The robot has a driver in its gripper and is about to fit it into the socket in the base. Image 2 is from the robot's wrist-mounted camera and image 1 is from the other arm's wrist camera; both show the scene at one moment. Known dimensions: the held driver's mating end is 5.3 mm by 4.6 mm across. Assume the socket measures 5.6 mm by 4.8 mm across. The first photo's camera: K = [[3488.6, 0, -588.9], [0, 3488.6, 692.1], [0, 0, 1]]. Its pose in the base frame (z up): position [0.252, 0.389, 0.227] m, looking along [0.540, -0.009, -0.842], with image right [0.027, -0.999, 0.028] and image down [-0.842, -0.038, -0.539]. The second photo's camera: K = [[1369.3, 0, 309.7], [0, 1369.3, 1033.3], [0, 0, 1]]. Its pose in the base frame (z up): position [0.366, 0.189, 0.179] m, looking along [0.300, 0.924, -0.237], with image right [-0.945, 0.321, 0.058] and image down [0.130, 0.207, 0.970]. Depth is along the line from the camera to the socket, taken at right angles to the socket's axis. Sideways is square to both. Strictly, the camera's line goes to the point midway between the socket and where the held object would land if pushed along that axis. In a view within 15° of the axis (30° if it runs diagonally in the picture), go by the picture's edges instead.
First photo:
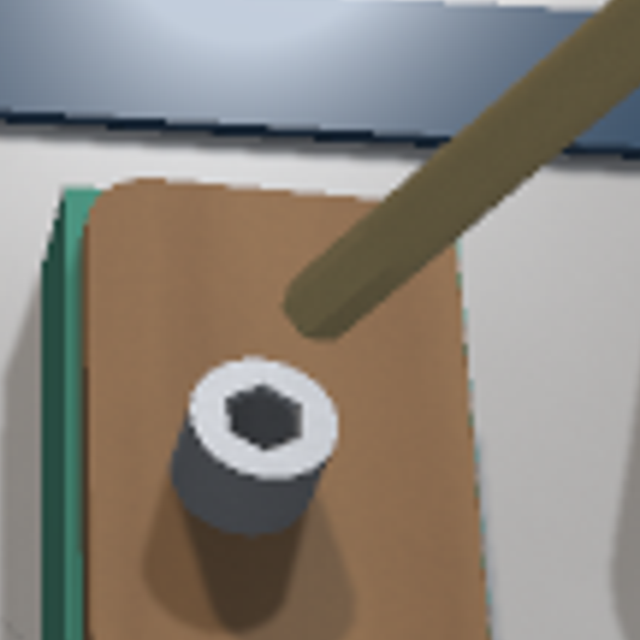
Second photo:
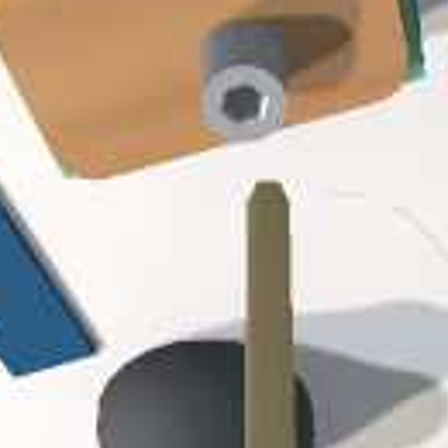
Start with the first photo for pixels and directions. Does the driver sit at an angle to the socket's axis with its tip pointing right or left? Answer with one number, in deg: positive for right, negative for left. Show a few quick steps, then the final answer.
Tip at (309, 314)
30 mm back along its center line: (588, 74)
If it were straight, that would be at (425, 15)
The difference has a component of 174.8 px right
At about 16.2 px/mm, that's 174.8 / 16.2 = 10.8 mm
Its back end leans asin(10.8 / 30) = 21° that way, so its tip points left
So: -21
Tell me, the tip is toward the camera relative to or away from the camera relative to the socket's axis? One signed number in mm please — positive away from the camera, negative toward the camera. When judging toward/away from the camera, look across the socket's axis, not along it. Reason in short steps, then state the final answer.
The first photo: tip at (309, 314), socket at (264, 417)
The second photo: tip at (268, 199), socket at (244, 105)
Let g be the gap along the axis, d the offset away from the first photo's camera, and s the offset to the right in the first photo
s ≈ 0.3 mm
In the first photo it looks 7.9 mm out along the axis: 0.64 g + 0.77 d = 7.9
In the second photo it looks 2.3 mm across the axis (right is positive): -1.0 d + 0.07 s = 2.3
Solving: g = 15.1 mm, d = -2.3 mm
So: -2.3
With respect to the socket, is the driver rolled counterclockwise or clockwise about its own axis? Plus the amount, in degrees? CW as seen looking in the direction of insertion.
Clockwise, 17 deg
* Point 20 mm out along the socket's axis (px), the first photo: (331, 244)
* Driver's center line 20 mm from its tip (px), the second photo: (268, 280)
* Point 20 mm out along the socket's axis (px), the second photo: (251, 234)
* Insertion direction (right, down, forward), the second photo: [-0.06, -0.97, 0.24]
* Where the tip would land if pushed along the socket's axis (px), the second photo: (262, 103)
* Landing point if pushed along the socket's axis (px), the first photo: (259, 441)
